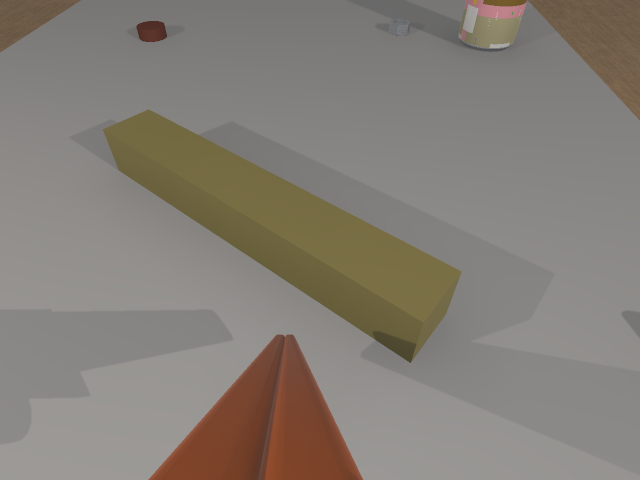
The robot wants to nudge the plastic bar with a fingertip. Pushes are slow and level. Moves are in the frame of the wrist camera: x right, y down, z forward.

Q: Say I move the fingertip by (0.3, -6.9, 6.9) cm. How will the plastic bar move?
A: It slides, and turns counterclockwise by about 25° (seen from above).
